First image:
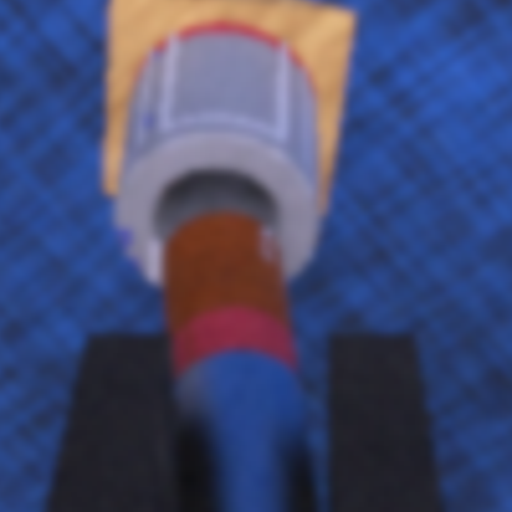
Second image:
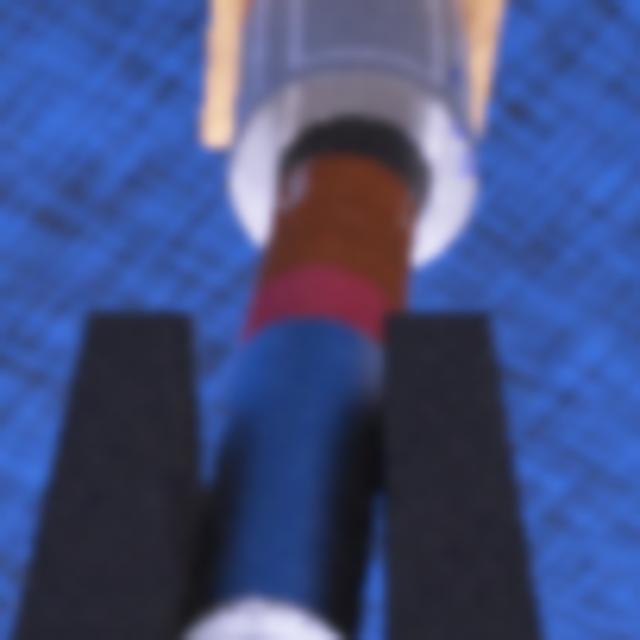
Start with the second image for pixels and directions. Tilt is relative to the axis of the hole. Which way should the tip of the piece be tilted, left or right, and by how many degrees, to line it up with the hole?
Left, 6 degrees

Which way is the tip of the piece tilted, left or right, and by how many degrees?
Right, 6 degrees
